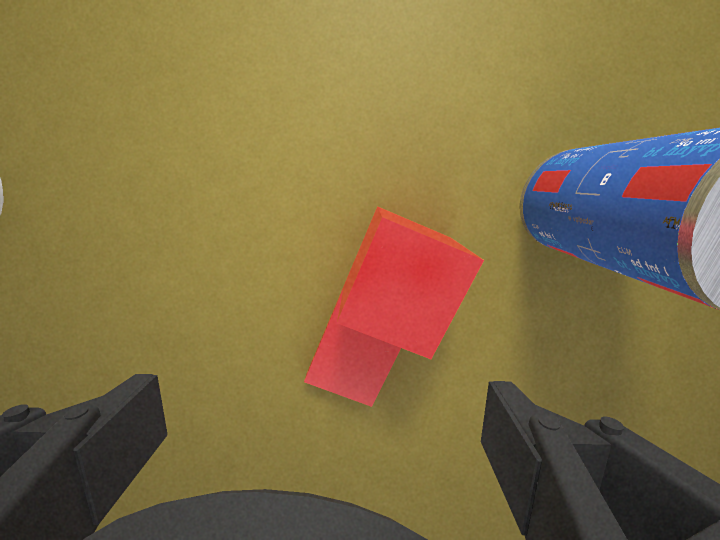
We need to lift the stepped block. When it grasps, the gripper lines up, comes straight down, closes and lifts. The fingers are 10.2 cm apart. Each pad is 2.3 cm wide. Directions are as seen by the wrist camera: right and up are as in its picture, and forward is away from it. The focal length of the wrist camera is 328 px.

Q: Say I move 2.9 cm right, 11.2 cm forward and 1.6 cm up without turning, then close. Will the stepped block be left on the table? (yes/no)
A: no

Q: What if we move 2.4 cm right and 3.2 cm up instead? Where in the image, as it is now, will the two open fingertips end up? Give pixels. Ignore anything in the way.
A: (238, 305) and (560, 311)

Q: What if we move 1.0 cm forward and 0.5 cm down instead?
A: (181, 407) and (472, 413)

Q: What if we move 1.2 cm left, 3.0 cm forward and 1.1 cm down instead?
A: (177, 401) and (425, 406)
